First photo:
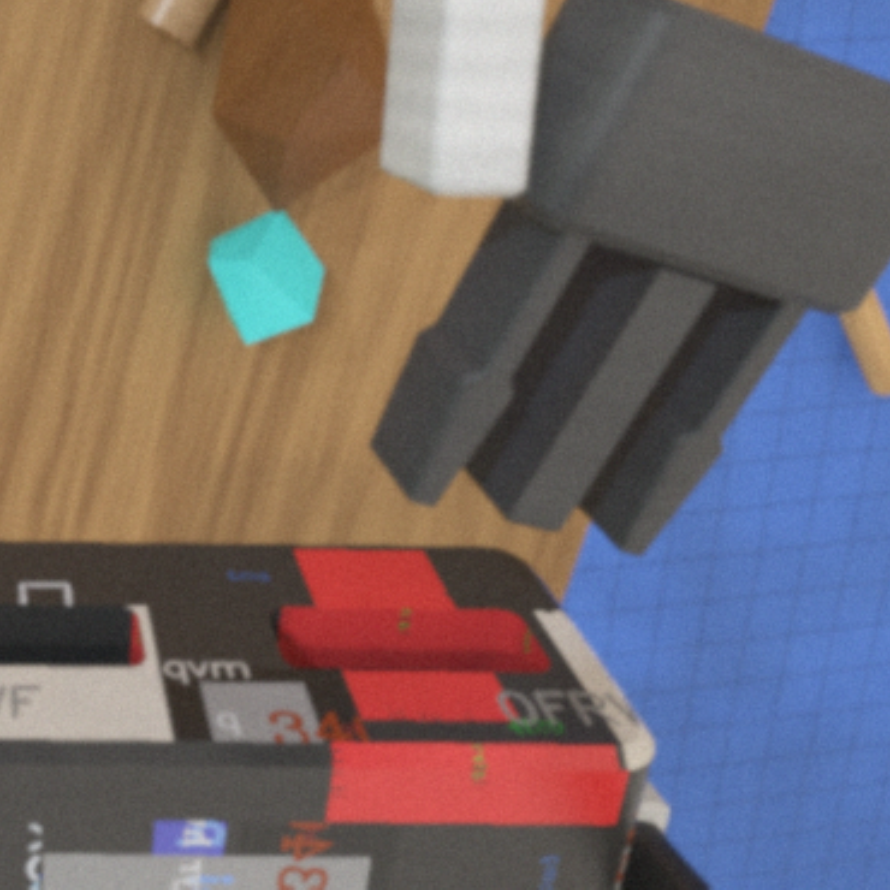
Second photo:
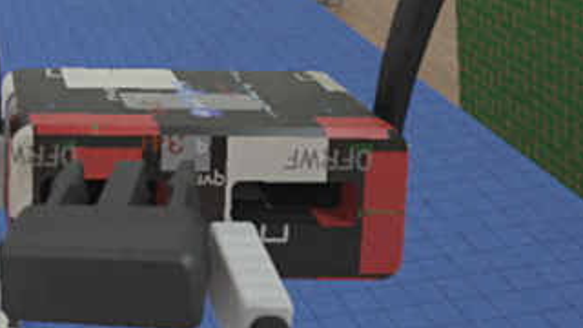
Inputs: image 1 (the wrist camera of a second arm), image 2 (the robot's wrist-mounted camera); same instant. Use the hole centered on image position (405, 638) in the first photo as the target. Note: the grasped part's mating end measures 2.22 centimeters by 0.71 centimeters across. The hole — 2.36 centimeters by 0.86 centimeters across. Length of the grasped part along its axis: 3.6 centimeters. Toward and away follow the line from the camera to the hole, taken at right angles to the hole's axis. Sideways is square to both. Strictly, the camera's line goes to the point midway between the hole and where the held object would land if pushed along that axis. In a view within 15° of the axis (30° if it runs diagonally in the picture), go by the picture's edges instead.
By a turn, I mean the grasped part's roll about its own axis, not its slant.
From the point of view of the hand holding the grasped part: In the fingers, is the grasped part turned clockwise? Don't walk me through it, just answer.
no
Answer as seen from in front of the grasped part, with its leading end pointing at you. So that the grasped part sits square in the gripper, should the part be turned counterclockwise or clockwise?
counterclockwise
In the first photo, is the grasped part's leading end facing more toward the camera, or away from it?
away
